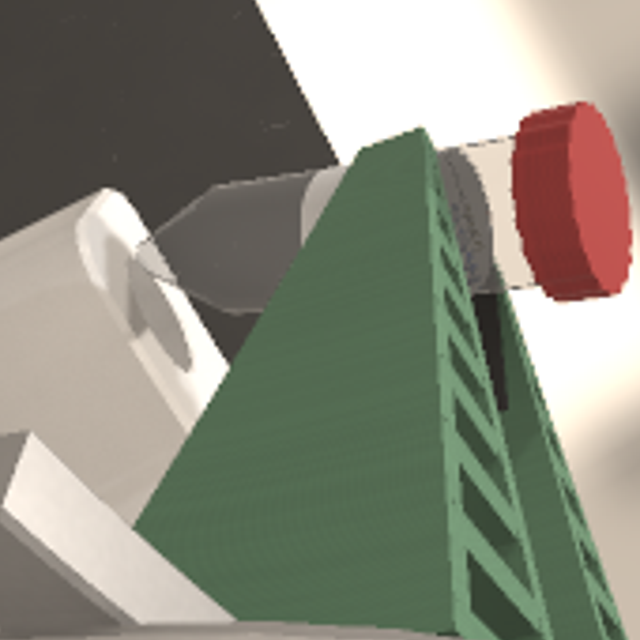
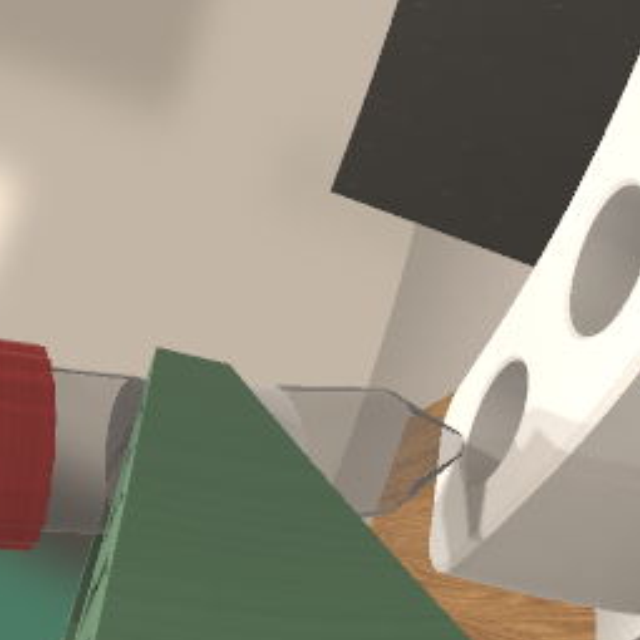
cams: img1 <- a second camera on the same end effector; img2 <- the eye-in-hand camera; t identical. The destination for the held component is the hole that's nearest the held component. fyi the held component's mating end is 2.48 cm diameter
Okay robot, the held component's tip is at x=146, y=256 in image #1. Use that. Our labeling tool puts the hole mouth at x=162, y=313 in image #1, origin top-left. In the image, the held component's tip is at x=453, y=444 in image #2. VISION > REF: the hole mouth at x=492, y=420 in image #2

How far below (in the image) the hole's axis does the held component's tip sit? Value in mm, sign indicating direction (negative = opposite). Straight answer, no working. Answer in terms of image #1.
-11.8
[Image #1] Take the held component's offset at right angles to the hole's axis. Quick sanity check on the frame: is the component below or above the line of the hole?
Above
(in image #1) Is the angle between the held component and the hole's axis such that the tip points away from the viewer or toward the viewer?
away
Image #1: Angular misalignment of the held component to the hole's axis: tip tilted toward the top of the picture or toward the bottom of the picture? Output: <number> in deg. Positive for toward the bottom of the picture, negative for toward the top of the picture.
-16.4
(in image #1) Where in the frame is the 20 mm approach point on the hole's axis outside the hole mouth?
x=247, y=271
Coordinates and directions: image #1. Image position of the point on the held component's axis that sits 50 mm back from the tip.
x=356, y=235
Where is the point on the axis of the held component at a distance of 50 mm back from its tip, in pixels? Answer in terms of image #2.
x=246, y=456
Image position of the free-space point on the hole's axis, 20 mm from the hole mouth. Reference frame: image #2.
x=402, y=390
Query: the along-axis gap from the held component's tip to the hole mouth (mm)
2.8 mm
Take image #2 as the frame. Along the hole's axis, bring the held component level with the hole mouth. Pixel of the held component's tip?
x=465, y=448
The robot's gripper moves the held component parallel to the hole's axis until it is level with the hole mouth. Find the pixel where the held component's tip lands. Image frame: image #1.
x=134, y=262
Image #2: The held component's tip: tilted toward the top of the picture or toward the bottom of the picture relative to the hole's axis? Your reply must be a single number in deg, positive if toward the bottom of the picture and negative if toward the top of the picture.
-15.0
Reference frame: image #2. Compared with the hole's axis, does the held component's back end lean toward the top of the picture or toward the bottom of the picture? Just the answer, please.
down
